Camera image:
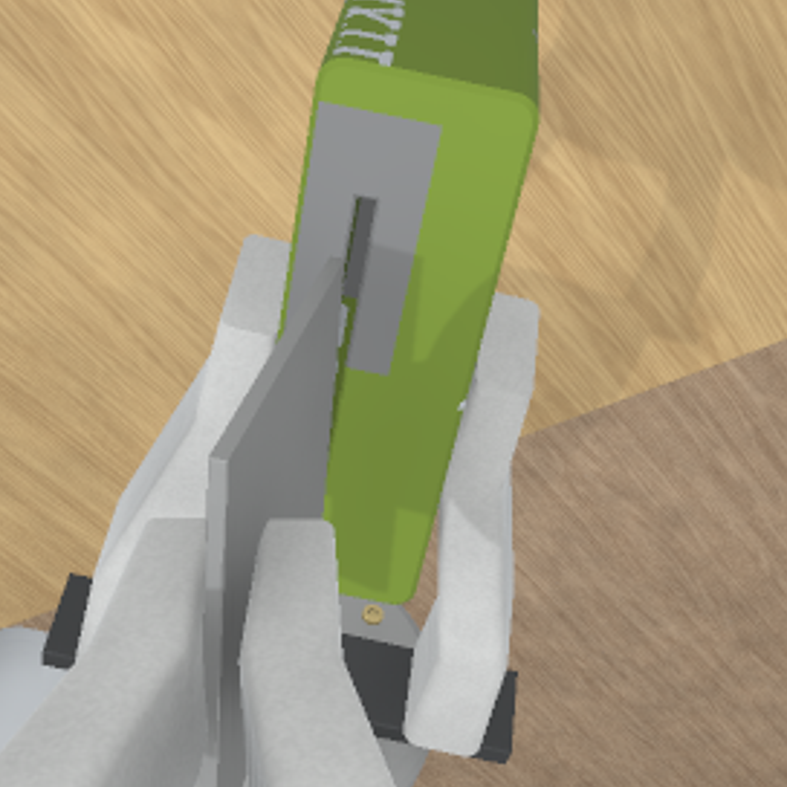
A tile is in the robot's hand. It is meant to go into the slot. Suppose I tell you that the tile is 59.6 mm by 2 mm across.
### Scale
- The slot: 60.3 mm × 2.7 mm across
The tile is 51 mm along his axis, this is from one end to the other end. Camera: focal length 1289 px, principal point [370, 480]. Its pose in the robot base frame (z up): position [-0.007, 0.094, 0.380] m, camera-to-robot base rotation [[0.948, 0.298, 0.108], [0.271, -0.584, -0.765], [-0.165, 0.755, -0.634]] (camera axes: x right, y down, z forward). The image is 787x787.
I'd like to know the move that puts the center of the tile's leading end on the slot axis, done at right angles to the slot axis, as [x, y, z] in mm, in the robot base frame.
[-1.1, 5.0, -1.2]
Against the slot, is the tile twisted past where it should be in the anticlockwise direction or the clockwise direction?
anticlockwise
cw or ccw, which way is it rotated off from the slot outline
ccw
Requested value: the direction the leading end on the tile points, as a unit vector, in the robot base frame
[0.13, -0.25, -0.96]
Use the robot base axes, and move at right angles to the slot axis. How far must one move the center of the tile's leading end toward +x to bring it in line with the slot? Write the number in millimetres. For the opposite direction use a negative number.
-1
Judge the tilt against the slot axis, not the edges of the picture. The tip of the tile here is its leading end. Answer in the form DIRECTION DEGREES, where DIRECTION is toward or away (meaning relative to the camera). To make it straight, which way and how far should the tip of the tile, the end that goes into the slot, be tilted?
toward 2
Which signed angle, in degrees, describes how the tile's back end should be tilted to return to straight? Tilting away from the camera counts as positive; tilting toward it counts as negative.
+2°
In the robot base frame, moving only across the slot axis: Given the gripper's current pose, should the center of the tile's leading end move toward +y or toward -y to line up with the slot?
+y
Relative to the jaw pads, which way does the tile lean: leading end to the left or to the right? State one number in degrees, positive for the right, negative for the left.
11
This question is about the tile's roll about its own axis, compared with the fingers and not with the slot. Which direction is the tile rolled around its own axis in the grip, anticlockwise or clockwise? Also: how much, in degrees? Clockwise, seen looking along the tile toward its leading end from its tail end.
Clockwise, 5°
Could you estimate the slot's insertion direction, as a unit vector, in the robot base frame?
[0.00, -0.23, -0.97]
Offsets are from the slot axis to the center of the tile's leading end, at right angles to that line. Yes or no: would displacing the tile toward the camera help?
Yes
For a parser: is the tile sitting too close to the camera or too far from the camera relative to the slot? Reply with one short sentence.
It is too far from the camera.
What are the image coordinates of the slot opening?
[332, 386]
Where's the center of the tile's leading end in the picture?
[322, 446]
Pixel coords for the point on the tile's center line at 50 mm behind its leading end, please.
[213, 675]
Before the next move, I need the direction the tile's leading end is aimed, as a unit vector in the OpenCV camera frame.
[0.21, -0.54, 0.82]
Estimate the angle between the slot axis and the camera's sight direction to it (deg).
34°
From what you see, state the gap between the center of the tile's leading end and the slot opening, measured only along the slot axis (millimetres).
8 mm
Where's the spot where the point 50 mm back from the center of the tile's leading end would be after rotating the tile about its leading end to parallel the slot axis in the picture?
[266, 700]
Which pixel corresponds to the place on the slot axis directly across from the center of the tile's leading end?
[325, 416]
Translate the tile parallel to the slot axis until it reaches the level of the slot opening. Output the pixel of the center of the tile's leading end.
[329, 415]
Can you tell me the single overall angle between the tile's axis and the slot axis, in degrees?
8°
